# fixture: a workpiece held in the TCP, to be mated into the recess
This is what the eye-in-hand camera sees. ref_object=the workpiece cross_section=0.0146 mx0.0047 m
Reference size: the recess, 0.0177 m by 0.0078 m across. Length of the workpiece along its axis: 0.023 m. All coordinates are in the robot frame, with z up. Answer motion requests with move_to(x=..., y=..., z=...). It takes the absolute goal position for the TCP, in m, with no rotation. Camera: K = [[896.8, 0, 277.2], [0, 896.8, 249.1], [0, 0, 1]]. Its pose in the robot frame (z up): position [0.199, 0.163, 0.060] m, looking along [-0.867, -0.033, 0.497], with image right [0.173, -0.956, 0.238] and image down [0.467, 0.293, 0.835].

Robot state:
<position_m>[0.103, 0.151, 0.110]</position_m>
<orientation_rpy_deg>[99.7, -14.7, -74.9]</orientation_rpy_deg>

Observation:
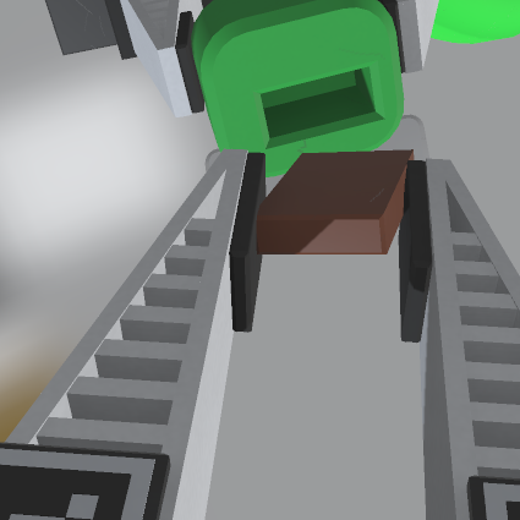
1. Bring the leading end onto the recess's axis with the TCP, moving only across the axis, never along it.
move_to(x=0.103, y=0.150, z=0.113)

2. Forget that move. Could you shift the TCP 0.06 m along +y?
move_to(x=0.103, y=0.211, z=0.110)
